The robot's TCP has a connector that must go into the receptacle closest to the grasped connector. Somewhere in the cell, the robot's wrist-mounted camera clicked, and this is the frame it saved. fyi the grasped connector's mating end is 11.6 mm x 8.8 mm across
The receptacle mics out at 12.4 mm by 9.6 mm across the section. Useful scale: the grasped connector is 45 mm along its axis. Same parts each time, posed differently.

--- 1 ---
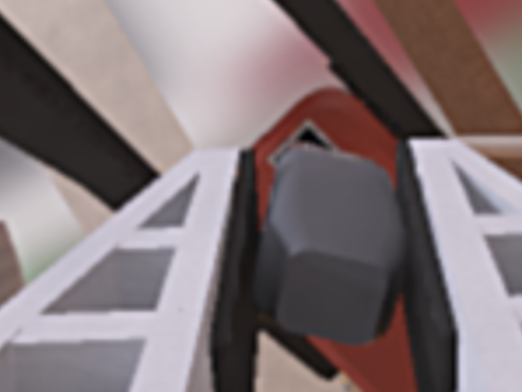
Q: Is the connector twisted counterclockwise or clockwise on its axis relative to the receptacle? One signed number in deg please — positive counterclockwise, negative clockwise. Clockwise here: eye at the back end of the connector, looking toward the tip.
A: 31.7
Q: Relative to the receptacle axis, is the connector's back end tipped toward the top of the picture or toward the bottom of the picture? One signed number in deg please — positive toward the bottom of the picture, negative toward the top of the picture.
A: 7.7
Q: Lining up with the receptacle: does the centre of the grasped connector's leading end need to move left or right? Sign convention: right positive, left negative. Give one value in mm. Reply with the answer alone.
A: -1
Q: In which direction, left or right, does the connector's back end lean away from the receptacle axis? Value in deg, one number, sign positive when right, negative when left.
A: 3.0
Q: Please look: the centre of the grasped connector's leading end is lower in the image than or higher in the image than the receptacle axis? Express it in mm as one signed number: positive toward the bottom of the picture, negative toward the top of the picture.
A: -1
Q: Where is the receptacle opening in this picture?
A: (319, 172)
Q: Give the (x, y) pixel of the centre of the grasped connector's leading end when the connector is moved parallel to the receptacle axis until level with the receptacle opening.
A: (329, 163)
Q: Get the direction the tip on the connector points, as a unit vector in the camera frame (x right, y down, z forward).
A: [0.01, -0.22, 0.97]
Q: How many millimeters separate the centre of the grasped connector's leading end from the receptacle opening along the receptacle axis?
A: Unclear when looking along the axis: roughly 8 to 23 mm. A side view would settle it.

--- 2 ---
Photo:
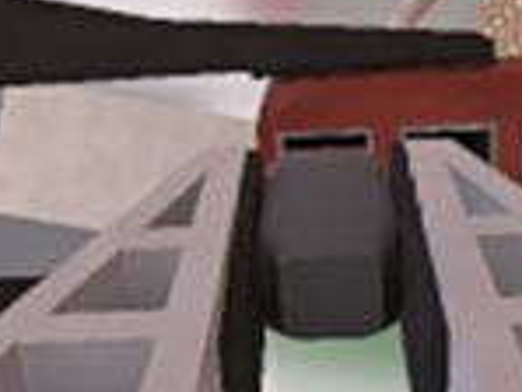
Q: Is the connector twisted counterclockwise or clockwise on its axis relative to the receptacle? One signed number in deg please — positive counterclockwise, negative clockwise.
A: 0.0
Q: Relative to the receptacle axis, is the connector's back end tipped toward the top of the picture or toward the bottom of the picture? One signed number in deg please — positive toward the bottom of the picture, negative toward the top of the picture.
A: 0.0
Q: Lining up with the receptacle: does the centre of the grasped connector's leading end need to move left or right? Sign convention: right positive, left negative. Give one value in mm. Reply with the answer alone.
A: 0
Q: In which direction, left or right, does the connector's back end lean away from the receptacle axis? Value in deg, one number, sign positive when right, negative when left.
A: 0.0
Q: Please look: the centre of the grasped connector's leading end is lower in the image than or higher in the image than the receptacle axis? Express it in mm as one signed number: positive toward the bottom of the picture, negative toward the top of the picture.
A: 0
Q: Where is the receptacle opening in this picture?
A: (325, 160)
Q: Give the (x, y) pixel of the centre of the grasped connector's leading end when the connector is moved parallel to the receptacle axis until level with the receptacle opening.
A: (325, 160)
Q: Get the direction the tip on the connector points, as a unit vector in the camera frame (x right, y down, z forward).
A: [0.01, -0.22, 0.97]
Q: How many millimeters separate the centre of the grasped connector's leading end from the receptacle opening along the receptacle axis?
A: Unclear when looking along the axis: roughly 4 to 18 mm. A side view would settle it.

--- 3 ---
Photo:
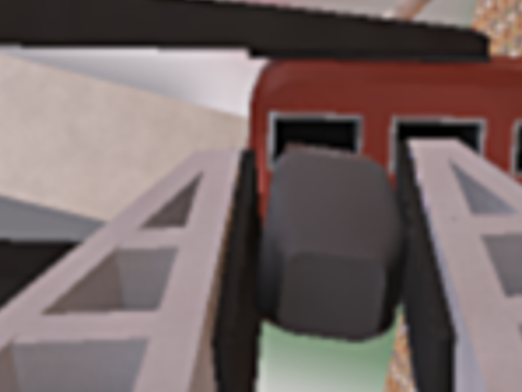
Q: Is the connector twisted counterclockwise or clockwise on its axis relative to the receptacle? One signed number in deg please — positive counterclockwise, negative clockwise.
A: -6.4
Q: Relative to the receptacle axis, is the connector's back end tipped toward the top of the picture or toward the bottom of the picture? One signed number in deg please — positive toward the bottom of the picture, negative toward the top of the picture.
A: 0.0
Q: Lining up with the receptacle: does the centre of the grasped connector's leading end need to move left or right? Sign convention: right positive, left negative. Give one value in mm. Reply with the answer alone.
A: -1
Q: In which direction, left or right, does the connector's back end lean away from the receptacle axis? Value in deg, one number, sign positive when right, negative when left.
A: 0.1
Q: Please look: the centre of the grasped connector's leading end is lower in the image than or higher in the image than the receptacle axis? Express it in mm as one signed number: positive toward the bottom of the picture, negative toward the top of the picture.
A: 2
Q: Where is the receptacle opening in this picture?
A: (315, 142)
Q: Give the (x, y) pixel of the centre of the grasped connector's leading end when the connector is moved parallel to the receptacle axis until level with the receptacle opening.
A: (325, 157)
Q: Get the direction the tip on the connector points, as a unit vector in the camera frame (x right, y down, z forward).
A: [0.01, -0.22, 0.97]
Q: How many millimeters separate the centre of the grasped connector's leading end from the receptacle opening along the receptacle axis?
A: Unclear when looking along the axis: roughly 5 to 20 mm. A side view would settle it.

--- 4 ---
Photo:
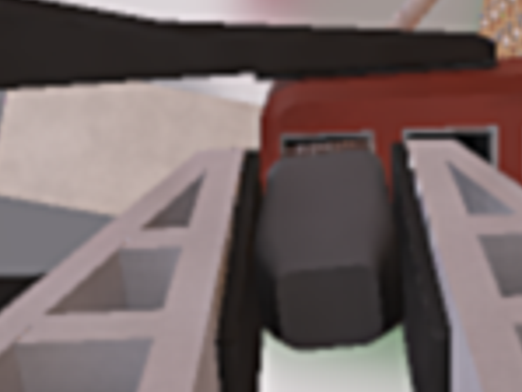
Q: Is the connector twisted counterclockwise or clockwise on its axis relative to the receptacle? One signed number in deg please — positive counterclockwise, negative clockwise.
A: 4.1
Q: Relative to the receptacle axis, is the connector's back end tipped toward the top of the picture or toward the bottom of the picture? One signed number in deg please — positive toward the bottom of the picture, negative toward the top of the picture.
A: 1.6
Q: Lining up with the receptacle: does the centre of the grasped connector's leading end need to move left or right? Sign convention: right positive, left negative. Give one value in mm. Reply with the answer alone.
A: 0
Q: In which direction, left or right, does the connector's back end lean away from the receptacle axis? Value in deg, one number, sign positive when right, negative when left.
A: -0.4
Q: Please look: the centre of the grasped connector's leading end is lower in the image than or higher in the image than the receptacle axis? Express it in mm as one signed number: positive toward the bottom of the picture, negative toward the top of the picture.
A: -2
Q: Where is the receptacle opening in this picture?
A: (327, 161)
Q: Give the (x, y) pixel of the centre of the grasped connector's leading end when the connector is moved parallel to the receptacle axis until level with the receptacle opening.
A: (328, 150)
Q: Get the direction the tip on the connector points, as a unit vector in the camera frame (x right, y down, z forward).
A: [0.02, -0.27, 0.96]
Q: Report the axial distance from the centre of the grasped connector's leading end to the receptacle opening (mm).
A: 8

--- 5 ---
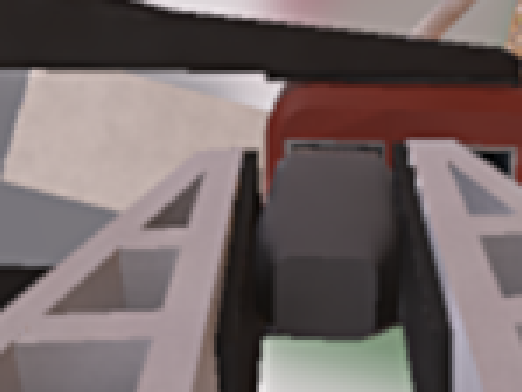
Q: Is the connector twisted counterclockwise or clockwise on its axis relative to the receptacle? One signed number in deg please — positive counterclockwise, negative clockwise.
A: 0.0
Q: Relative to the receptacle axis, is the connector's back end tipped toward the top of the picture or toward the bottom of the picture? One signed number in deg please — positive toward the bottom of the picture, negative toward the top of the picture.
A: 0.0
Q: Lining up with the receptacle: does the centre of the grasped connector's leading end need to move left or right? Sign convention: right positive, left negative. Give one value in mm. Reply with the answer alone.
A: 0
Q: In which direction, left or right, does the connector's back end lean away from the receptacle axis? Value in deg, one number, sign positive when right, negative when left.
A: 0.0
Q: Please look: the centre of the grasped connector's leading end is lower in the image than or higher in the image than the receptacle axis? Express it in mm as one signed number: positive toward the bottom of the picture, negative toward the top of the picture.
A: 0
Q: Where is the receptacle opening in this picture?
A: (335, 171)
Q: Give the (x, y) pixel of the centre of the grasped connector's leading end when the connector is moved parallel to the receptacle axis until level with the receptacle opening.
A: (335, 171)
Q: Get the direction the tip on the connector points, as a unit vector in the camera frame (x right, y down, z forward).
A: [0.05, -0.23, 0.97]
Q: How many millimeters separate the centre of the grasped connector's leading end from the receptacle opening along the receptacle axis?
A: Unclear when looking along the axis: roughly 0 to 11 mm. A side view would settle it.

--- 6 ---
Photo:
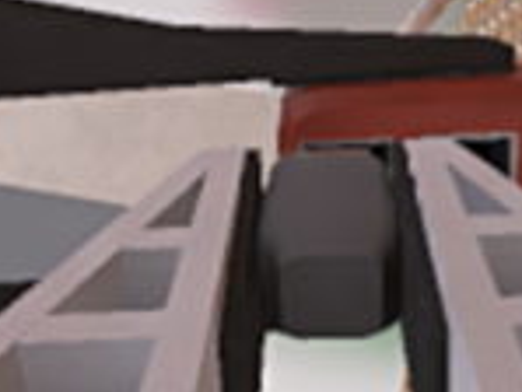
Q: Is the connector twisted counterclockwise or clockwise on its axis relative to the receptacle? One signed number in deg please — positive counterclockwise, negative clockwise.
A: -1.0
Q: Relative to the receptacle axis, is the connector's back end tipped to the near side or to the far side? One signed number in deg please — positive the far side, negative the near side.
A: -2.1
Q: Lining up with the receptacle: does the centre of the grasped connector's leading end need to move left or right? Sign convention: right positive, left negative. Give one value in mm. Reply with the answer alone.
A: 3
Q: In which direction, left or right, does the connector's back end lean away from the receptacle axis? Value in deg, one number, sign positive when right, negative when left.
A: -0.4
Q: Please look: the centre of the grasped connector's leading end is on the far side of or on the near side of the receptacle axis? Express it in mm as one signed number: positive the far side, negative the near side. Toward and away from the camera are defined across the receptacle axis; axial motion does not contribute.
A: -2
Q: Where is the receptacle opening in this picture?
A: (346, 168)
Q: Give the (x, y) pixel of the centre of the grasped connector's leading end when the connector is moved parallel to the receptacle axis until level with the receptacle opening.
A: (325, 157)
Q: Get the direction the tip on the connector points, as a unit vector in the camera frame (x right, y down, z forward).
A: [0.01, -0.22, 0.97]
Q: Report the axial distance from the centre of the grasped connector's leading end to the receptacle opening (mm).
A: 7

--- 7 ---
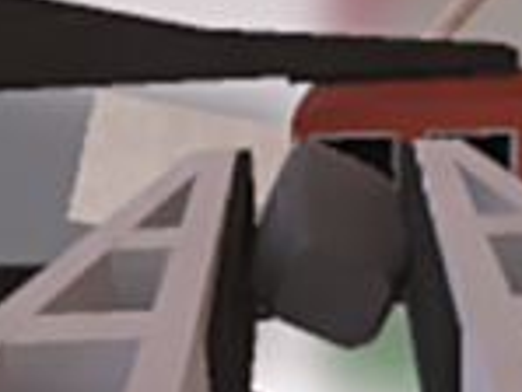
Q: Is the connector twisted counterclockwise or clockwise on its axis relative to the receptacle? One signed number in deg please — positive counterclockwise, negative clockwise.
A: -27.1
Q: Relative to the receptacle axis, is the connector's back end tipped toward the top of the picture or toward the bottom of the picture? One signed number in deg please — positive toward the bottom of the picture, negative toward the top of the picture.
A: 1.1
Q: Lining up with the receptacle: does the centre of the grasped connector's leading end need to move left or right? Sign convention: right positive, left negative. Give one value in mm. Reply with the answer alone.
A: 3
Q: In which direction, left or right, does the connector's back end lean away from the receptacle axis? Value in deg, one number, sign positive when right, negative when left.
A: 5.1
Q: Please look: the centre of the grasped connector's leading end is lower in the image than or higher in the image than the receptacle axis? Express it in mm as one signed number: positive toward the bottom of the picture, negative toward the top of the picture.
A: -2
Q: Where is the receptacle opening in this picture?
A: (354, 160)
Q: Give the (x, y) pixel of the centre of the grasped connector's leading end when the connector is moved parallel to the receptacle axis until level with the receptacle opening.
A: (334, 147)
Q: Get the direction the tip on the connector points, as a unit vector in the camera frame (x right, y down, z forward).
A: [0.01, -0.22, 0.97]
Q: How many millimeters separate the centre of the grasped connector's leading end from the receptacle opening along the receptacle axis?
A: Unclear when looking along the axis: roughly 13 to 29 mm. A side view would settle it.

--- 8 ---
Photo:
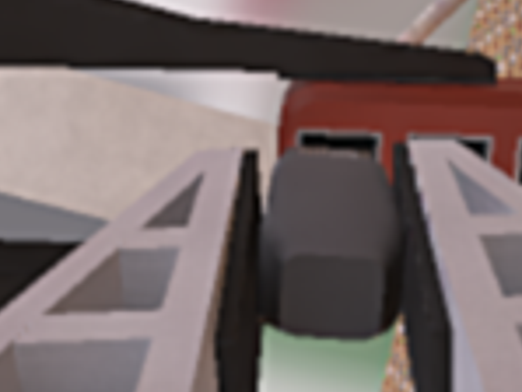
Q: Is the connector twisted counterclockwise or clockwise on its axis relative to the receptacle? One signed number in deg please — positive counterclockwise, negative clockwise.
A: -2.0
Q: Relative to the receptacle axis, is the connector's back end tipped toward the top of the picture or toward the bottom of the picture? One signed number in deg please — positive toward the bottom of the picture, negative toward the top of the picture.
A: 0.0
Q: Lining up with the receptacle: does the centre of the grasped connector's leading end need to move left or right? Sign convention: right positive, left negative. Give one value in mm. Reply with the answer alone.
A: 2
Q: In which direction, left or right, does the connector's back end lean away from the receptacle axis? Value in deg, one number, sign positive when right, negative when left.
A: 0.0
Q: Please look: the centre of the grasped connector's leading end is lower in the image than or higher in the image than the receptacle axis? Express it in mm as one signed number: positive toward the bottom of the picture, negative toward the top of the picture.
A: -3
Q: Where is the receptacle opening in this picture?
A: (338, 156)
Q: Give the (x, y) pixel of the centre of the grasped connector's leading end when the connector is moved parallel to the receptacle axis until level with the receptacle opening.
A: (324, 136)
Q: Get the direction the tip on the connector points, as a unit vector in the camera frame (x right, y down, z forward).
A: [0.01, -0.22, 0.97]
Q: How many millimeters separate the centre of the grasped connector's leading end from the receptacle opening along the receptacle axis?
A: Unclear when looking along the axis: roughly 19 to 35 mm. A side view would settle it.
